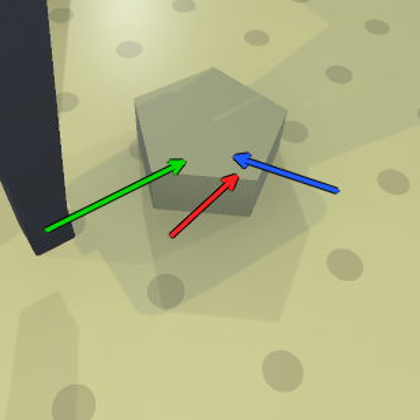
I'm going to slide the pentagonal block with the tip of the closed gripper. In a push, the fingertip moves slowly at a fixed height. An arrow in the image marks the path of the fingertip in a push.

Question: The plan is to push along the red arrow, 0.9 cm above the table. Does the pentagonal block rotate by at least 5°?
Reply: Yes.
